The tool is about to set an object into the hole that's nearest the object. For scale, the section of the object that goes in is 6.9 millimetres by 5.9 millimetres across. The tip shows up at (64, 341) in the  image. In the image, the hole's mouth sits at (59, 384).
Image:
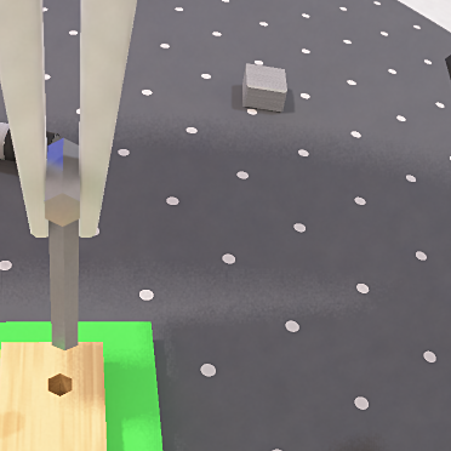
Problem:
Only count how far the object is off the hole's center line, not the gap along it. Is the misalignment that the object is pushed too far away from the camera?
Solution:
No

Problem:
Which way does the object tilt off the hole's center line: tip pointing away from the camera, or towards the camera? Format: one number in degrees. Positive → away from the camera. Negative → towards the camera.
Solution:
-8

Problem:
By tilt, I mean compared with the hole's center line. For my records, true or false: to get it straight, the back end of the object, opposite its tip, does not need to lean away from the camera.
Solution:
True

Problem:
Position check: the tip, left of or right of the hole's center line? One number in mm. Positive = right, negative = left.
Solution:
+1.4

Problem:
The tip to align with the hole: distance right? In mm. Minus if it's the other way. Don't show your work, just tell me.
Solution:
-1.4

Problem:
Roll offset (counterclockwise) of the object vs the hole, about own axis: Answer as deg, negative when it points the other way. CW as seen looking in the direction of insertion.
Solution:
0

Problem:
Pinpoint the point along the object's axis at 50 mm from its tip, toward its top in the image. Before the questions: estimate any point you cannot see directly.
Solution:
(63, 147)

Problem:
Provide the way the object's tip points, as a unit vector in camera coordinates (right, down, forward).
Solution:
[0.00, 0.75, 0.66]

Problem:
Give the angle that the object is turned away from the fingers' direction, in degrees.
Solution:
8 degrees

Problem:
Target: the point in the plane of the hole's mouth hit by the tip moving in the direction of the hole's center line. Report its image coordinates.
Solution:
(65, 393)
